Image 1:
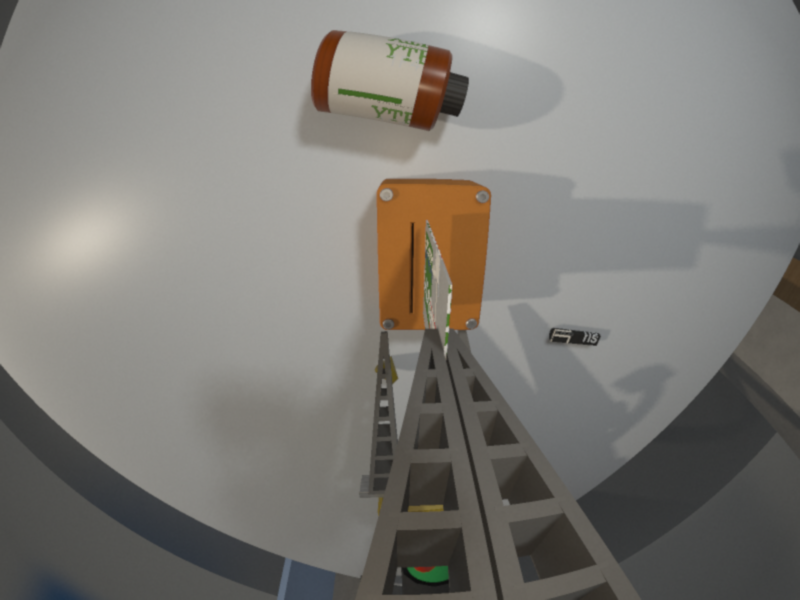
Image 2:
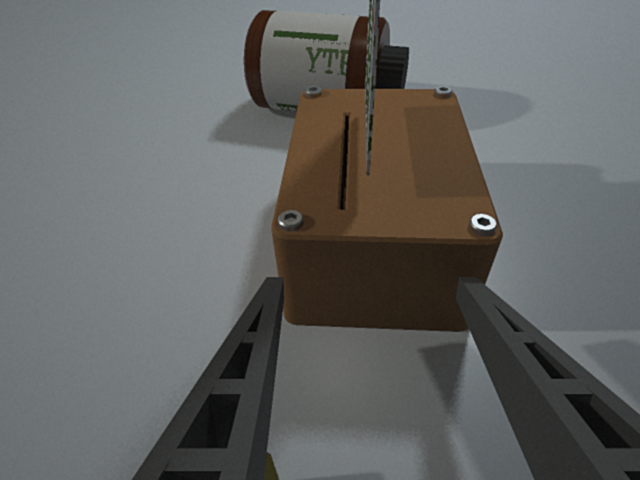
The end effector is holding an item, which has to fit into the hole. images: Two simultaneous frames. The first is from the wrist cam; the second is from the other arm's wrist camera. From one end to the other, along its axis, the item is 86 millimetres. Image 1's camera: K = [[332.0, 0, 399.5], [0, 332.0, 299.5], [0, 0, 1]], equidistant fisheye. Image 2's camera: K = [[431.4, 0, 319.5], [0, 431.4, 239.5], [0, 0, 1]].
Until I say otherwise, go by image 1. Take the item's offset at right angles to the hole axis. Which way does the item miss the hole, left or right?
right
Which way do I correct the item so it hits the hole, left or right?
left
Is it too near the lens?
Yes
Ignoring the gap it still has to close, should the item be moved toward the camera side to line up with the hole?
No
